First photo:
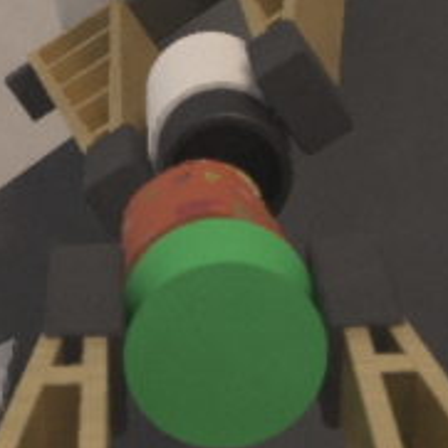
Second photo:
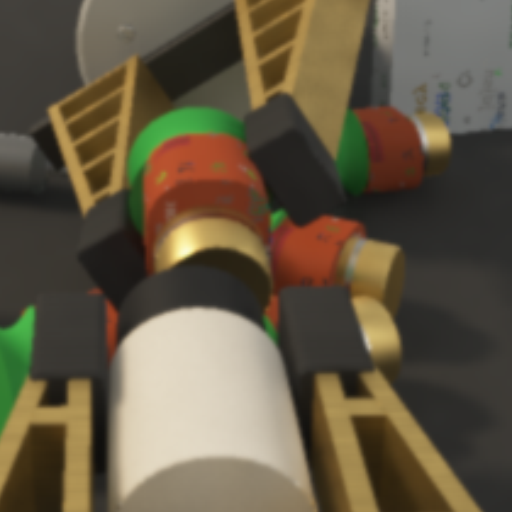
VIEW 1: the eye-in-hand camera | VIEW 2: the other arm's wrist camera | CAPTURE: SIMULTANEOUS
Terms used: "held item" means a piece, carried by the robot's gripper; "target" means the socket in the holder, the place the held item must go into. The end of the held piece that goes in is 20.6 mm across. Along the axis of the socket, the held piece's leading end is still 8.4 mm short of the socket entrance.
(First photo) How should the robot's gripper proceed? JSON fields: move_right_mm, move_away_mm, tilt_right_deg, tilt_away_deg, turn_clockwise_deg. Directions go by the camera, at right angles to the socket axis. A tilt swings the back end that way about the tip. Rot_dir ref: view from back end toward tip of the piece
{"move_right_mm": 4.7, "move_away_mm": -2.0, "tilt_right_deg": 0, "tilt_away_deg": 0, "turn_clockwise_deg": 0}
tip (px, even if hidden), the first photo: (205, 213)
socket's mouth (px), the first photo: (226, 177)
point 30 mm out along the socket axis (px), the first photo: (242, 259)
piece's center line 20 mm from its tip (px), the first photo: (213, 271)
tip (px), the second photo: (215, 294)
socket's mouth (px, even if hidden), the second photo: (189, 326)
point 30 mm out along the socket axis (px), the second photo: (178, 226)
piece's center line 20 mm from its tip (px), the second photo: (205, 229)
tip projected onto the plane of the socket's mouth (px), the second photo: (220, 324)
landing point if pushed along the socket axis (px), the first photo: (202, 192)
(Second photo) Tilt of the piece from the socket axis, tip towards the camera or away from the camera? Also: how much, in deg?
0.0°
